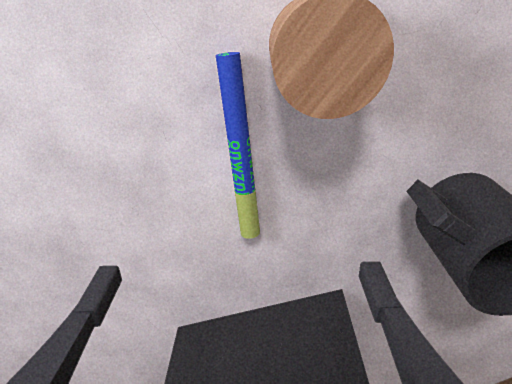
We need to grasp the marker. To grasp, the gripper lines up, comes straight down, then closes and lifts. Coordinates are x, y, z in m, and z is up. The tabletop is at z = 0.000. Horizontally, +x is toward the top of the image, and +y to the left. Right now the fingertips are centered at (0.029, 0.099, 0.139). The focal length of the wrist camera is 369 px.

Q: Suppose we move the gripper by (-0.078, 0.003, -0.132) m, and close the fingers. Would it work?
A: No.

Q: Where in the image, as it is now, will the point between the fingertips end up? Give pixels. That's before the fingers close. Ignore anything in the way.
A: (245, 240)

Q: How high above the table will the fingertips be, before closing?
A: 0.007 m

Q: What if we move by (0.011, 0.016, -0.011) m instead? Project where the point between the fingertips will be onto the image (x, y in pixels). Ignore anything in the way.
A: (203, 233)

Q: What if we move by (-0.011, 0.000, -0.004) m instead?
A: (240, 284)
